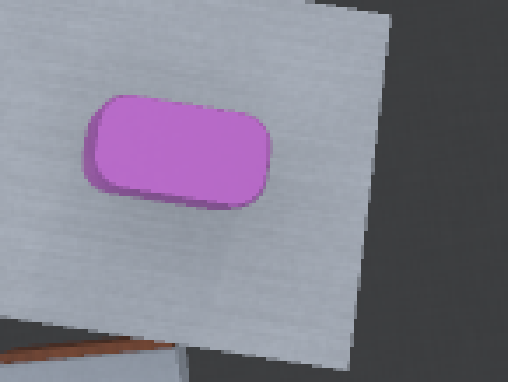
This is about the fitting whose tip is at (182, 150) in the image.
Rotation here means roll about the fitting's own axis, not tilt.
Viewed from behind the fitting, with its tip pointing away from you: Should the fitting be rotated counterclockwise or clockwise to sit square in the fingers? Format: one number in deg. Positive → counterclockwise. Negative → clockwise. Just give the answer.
-16
